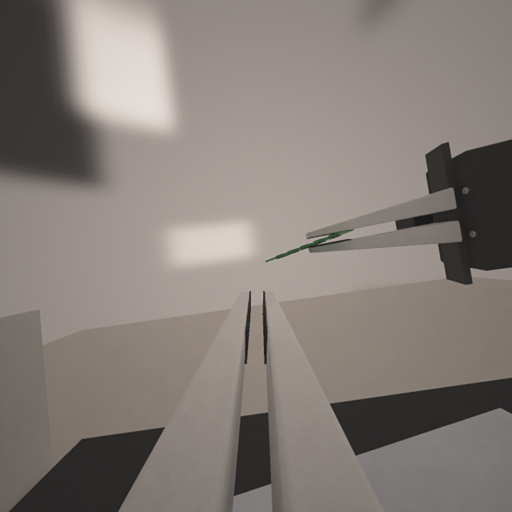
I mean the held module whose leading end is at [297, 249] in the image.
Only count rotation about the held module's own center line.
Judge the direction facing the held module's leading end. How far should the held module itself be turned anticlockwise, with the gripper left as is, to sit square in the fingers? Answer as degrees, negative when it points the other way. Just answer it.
-11

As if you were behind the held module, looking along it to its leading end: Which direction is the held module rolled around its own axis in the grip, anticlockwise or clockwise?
Clockwise
